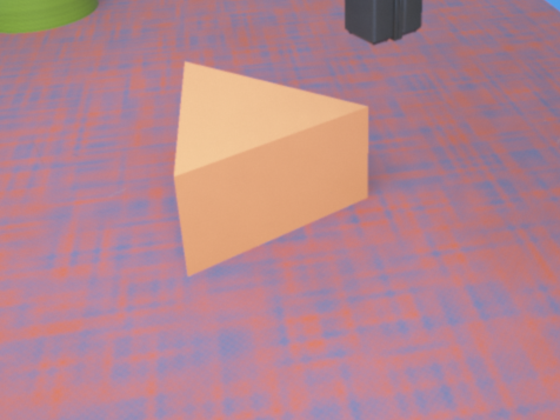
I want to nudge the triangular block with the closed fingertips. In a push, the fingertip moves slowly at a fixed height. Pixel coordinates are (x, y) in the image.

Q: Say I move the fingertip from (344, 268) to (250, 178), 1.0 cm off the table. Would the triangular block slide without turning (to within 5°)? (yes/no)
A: yes
